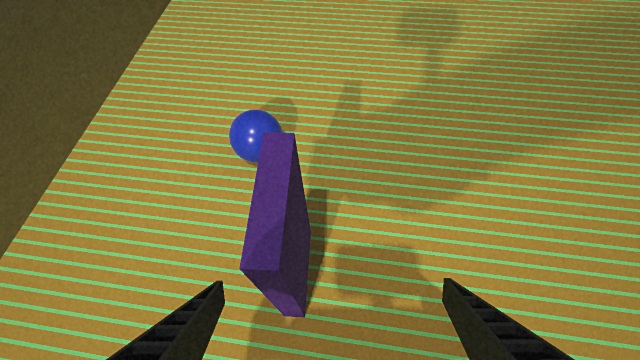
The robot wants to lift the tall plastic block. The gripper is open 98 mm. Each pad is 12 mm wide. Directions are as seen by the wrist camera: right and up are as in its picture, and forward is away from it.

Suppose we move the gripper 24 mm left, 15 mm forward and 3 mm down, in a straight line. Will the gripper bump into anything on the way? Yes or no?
No

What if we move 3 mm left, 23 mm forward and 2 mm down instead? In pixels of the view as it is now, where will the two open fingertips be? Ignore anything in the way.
(230, 281) and (419, 279)

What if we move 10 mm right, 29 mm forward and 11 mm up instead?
(258, 253) and (440, 251)

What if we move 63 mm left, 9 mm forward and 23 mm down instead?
(98, 333) and (302, 332)

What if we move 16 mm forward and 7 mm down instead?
(233, 295) and (430, 294)

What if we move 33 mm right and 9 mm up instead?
(297, 272) and (517, 270)

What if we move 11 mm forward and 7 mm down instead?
(230, 297) and (433, 295)

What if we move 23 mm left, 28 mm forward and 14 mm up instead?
(196, 248) and (379, 245)

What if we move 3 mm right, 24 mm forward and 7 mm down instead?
(244, 288) and (431, 286)
